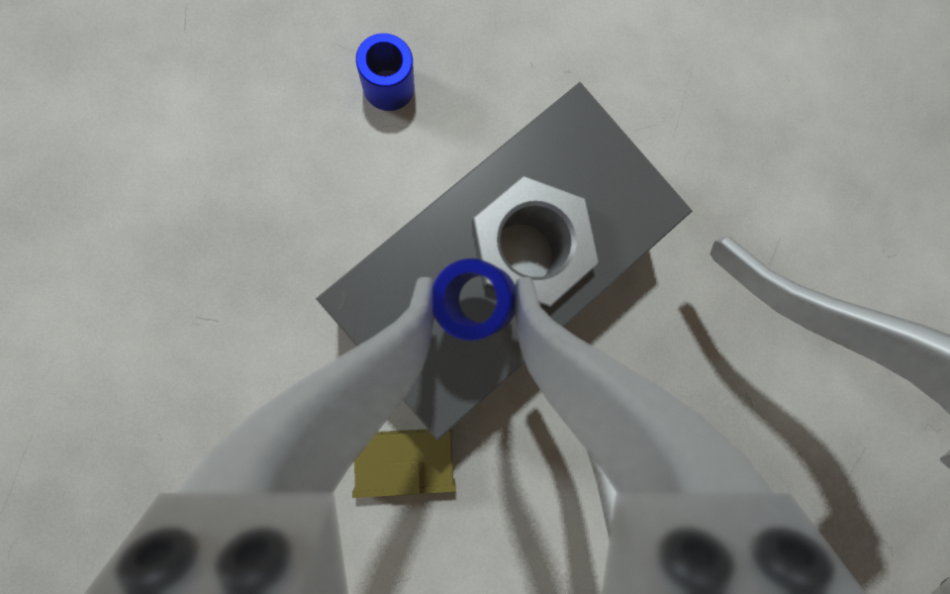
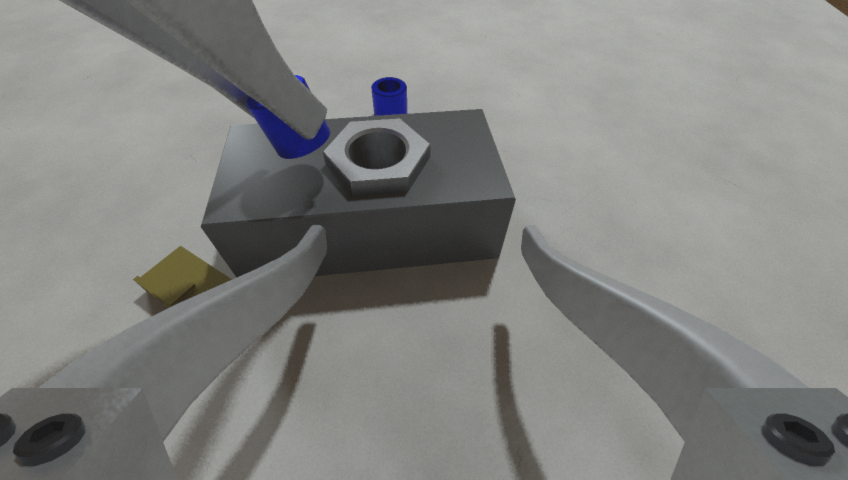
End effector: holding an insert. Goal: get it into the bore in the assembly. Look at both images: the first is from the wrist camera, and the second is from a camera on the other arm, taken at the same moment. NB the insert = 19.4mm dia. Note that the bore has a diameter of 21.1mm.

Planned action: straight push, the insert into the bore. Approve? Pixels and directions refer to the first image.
Not yet. Swing the insert's rear end 15° to the right and 5° toward the top of the picture, pivoting on its leading end. Move the insert 0.0166 m to the right and 0.0180 m toward the top of the picture. Then guide it straight in.

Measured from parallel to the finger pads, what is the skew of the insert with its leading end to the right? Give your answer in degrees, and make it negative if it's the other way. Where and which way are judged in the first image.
10

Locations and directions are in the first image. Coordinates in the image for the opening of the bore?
(536, 240)

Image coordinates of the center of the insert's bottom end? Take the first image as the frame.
(482, 299)

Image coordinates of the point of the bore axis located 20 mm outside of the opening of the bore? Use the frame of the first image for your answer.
(553, 224)

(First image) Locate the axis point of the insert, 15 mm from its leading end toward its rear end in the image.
(472, 299)

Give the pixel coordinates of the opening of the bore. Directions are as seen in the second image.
(377, 147)

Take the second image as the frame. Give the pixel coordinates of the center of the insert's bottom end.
(303, 141)

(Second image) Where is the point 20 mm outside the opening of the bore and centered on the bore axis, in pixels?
(371, 97)

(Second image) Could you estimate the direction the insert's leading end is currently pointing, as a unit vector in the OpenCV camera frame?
[0.25, 0.65, 0.72]

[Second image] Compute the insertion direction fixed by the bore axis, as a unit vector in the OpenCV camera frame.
[-0.01, 0.61, 0.79]

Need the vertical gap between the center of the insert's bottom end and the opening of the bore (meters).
0.0071 m

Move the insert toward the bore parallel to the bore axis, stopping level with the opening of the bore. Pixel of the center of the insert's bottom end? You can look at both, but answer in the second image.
(308, 157)

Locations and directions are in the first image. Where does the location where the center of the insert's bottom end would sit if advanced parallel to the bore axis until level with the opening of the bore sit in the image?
(479, 301)

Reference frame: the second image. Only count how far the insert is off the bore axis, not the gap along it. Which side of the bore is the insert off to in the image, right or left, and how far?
Left, 24.4 mm

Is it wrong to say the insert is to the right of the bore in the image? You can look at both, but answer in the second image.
Yes
